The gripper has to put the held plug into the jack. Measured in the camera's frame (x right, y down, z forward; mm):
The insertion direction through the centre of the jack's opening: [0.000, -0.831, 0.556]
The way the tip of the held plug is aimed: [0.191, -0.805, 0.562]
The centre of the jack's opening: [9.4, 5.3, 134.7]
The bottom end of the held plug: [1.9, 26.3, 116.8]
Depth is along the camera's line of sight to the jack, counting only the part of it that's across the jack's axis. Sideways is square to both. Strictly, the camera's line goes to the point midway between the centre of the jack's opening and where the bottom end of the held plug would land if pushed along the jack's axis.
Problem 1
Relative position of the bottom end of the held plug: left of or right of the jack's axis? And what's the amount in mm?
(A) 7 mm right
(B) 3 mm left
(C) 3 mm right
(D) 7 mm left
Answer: D

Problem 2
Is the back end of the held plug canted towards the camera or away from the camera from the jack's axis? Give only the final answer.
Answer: towards

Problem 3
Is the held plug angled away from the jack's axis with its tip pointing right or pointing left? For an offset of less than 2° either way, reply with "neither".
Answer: right

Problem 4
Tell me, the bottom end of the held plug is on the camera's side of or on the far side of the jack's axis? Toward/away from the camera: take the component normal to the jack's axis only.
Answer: camera's side
